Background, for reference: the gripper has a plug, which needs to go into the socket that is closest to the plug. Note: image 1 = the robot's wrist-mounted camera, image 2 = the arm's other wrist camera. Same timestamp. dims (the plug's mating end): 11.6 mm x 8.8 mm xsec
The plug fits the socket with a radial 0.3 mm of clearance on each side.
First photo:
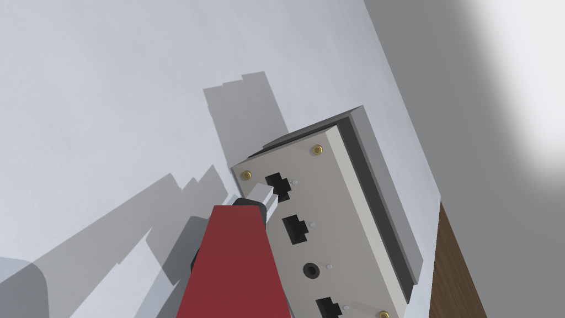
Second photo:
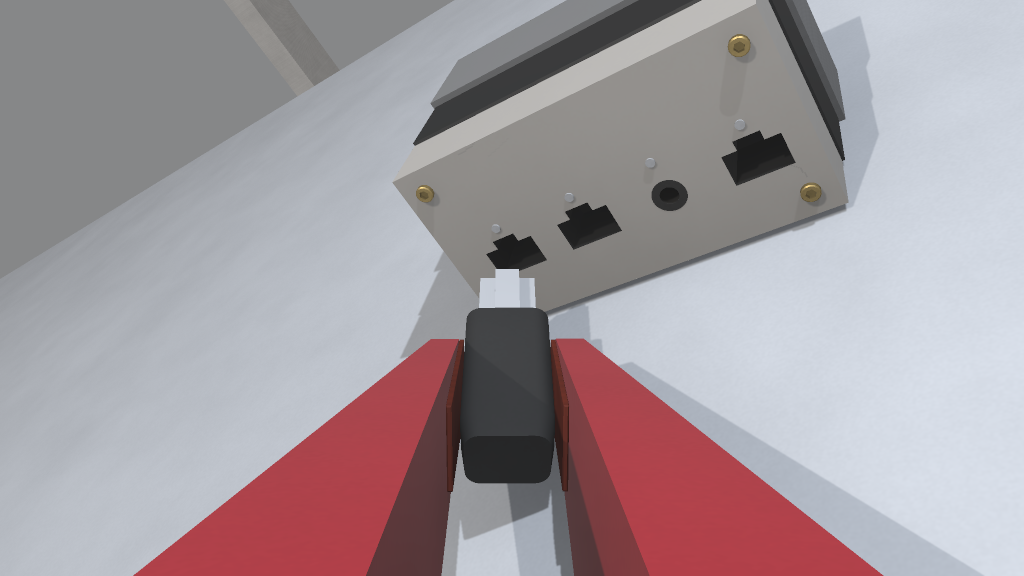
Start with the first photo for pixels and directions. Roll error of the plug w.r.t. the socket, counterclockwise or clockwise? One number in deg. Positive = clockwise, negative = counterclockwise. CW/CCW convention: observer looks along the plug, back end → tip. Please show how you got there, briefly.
Across its tip, its midline runs from (254, 194) to (275, 199)
Matched to the socket, that would run from (256, 199) to (274, 193)
So it's rolled about 32° clockwise
Final answer: 32

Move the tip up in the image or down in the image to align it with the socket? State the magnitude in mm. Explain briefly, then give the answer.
Tip at (265, 196), socket at (277, 188)
Gap along the axis ≈ 11.3 mm
Pushed straight in, it lands at (275, 188)
Its miss has a component of 0.7 px down in the image
Scale that way ≈ 2.28 px/mm
Offset = 0.7 / 2.28 = 0.3 mm
Final answer: up, 0.3 mm

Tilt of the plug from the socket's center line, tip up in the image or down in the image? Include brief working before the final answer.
Tip at (265, 196)
10 mm back along its center line: (255, 210)
If it were straight, that would be at (254, 204)
The difference has a component of 5.6 px down in the image
At about 2.49 px/mm, that's 5.6 / 2.49 = 2.2 mm
Its back end leans asin(2.2 / 10) = 13° that way, so its tip points up in the image
Final answer: up

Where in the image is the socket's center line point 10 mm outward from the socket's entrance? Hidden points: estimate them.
(268, 195)

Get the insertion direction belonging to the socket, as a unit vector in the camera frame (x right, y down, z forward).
[0.36, -0.23, 0.90]

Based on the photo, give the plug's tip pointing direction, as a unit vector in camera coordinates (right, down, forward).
[0.31, -0.45, 0.84]

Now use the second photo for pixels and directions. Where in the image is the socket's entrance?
(516, 257)

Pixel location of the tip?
(507, 289)

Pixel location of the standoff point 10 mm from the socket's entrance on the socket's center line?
(506, 283)

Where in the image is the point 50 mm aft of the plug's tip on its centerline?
(507, 454)

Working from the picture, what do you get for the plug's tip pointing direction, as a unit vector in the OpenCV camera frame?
[-0.01, -0.56, 0.83]

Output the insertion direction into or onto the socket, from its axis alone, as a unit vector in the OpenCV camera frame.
[0.21, -0.60, 0.77]

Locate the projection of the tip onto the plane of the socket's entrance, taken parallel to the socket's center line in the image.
(518, 259)
